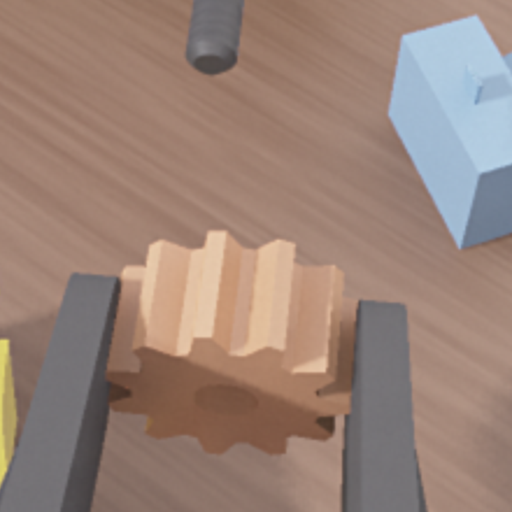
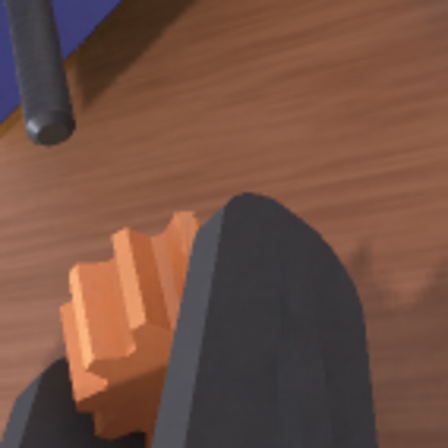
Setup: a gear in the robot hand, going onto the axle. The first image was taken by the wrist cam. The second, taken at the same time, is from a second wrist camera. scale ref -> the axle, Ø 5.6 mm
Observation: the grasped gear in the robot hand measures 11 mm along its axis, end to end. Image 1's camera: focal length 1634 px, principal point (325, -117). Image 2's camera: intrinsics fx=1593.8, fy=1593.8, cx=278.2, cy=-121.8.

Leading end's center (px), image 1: (239, 296)
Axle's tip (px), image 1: (210, 64)
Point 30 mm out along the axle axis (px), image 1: (176, 316)
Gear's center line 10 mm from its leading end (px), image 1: (227, 388)
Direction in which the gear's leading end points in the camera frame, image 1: [0.08, -0.72, 0.69]
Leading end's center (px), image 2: (175, 286)
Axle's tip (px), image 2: (52, 135)
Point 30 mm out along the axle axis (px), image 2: (91, 357)
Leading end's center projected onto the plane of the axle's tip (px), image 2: (138, 129)
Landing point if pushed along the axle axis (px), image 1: (258, 115)
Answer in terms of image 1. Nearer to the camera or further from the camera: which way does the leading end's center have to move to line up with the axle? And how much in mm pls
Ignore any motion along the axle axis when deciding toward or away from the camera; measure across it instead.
Nearer, 7.9 mm
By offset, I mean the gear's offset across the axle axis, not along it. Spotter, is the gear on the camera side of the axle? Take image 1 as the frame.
No
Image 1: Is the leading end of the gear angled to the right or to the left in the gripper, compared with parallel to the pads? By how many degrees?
Right, 1 deg
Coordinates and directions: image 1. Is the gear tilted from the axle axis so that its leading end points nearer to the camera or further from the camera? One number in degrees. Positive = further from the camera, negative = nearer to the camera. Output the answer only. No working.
-1
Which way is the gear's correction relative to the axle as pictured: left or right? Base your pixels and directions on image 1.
Left
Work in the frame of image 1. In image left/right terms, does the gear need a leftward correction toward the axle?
Yes
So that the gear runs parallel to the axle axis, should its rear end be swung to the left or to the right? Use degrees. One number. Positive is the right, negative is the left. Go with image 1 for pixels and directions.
1
